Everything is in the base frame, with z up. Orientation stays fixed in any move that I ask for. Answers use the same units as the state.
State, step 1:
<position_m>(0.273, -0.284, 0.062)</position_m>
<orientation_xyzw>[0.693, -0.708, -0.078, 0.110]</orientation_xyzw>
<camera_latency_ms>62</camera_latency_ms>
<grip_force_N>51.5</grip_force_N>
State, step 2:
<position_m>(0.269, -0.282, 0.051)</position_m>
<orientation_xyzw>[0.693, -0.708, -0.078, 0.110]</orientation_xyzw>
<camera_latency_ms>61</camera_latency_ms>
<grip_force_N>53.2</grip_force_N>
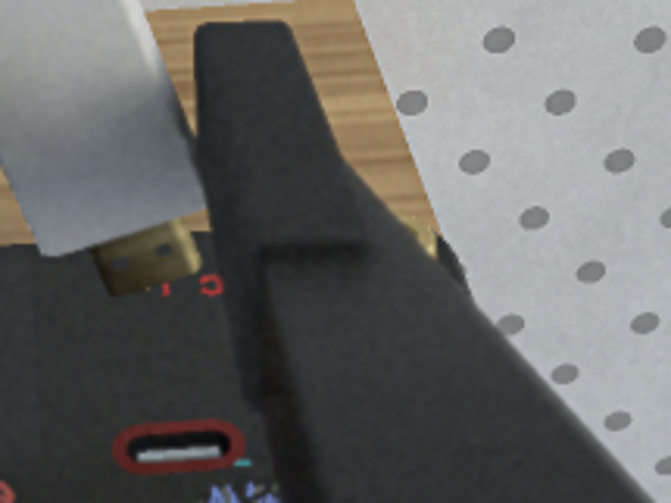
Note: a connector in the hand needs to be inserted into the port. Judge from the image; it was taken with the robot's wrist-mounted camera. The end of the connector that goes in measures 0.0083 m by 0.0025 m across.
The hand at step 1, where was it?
(0.273, -0.284, 0.062)
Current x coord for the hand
0.269
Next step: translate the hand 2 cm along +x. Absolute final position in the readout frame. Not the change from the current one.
(0.289, -0.282, 0.051)
